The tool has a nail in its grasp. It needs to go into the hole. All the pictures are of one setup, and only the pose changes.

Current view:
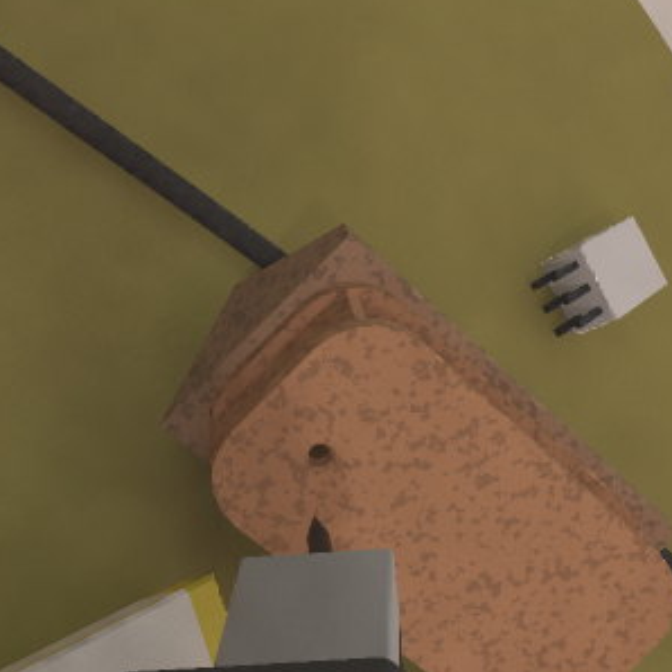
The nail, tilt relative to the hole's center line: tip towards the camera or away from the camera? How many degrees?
0°
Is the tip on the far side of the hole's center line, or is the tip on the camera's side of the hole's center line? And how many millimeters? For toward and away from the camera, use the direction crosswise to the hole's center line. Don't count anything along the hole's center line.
2 mm to the far side
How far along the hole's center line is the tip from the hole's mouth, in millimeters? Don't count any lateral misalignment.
9 mm

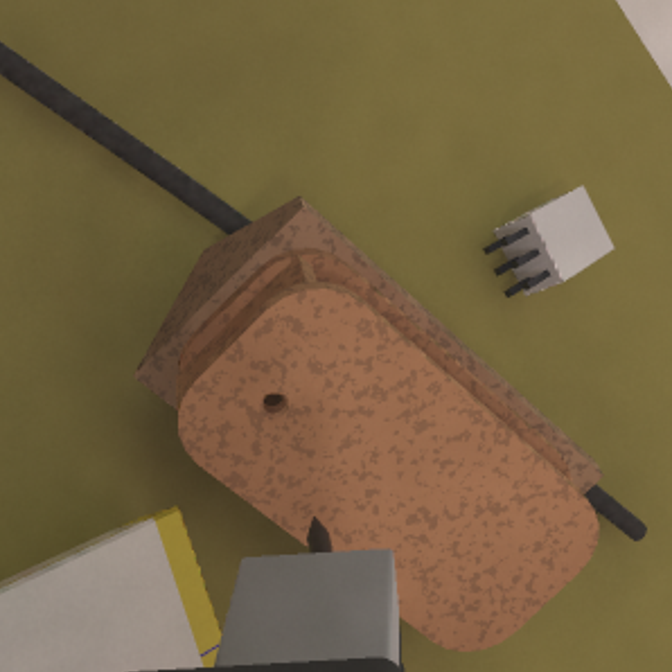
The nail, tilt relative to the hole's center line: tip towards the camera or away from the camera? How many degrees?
2° away
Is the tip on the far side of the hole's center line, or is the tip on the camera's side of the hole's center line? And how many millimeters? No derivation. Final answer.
0 mm
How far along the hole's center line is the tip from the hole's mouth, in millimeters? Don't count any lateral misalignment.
28 mm

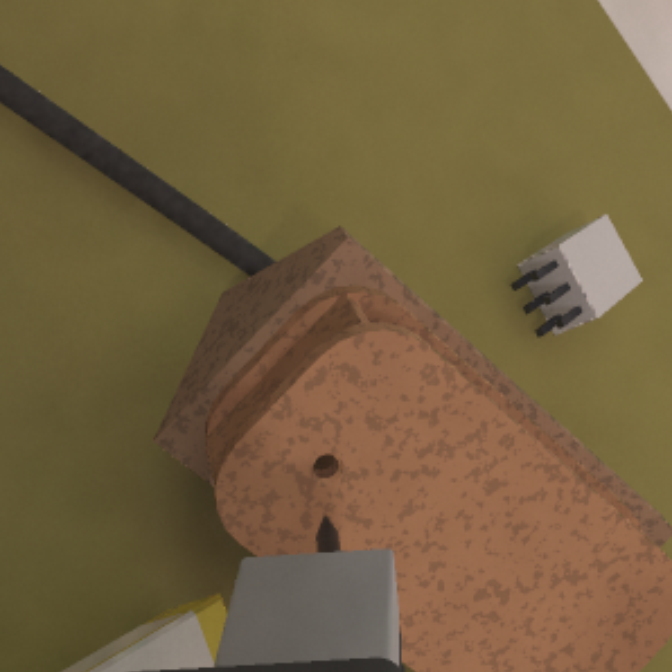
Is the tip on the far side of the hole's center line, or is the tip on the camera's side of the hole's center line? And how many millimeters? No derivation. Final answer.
3 mm to the far side
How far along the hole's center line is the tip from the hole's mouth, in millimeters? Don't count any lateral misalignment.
5 mm
